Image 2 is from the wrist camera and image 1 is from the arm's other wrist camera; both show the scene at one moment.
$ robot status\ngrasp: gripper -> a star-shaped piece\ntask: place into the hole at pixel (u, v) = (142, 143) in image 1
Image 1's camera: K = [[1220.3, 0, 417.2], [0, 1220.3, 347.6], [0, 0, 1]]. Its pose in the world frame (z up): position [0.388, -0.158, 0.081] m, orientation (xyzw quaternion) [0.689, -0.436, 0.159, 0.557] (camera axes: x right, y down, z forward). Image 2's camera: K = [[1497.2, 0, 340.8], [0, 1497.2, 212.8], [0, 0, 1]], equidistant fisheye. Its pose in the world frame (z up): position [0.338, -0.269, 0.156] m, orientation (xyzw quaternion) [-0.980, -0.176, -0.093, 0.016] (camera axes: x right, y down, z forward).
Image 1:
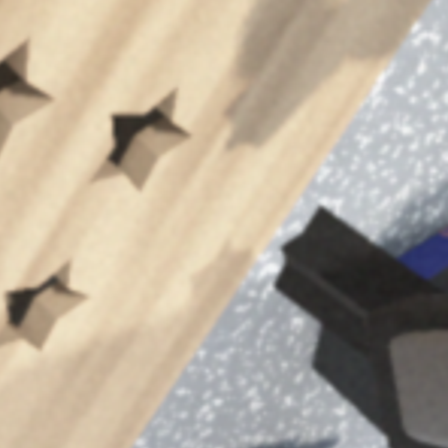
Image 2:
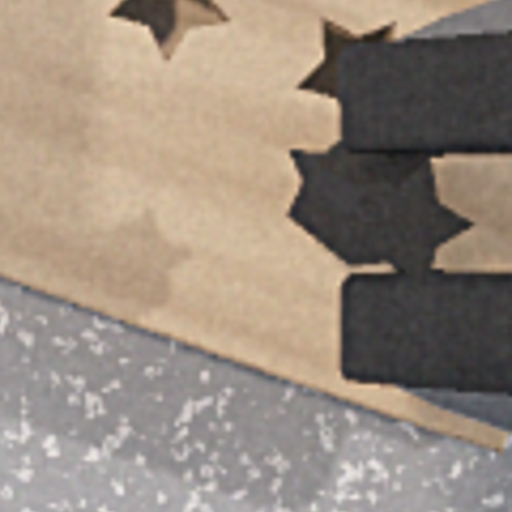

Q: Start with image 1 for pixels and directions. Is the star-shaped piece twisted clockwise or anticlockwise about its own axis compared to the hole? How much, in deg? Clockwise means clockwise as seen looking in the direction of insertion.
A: anticlockwise, 20°
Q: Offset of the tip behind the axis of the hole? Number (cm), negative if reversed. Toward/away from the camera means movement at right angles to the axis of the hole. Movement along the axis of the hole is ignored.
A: 1.15
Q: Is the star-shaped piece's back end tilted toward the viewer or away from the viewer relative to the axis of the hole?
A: away
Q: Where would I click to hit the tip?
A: [303, 245]
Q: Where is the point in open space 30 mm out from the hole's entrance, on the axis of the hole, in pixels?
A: [374, 354]
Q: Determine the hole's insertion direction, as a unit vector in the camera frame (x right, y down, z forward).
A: [-0.70, -0.63, 0.33]
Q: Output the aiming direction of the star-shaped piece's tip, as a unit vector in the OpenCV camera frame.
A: [-0.78, -0.58, 0.24]
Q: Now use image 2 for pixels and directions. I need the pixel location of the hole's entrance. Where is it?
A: [356, 71]
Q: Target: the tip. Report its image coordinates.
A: [332, 182]
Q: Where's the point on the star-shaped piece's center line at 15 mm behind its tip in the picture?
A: [371, 204]
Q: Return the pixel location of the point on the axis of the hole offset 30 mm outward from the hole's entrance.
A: [435, 35]
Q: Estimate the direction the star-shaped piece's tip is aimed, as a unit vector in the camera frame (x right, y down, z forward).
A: [-0.20, -0.13, 0.97]
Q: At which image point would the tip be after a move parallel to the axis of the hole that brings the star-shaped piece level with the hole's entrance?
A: [307, 185]
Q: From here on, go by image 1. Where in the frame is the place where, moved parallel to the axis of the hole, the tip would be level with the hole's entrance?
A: [215, 166]
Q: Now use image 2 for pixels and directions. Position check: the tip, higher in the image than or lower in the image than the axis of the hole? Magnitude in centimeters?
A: lower, 1.09 cm
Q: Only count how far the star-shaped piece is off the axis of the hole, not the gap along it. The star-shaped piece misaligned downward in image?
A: Yes
